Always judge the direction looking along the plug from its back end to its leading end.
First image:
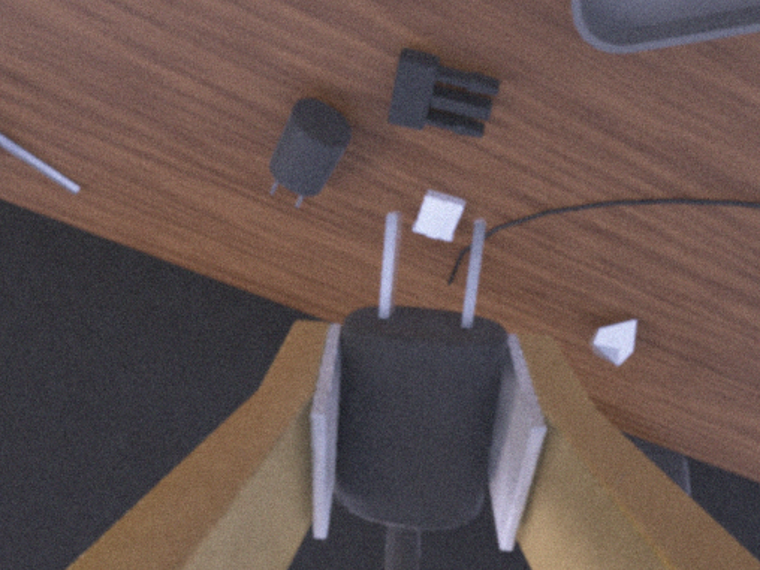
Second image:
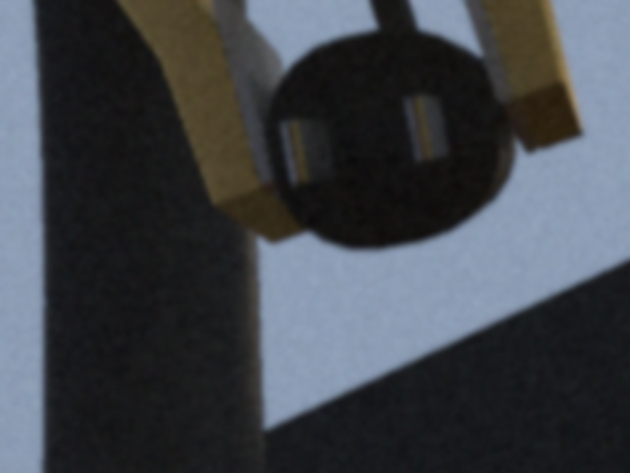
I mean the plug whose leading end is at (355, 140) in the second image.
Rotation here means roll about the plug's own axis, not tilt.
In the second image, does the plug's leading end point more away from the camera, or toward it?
toward

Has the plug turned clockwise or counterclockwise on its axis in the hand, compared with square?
counterclockwise
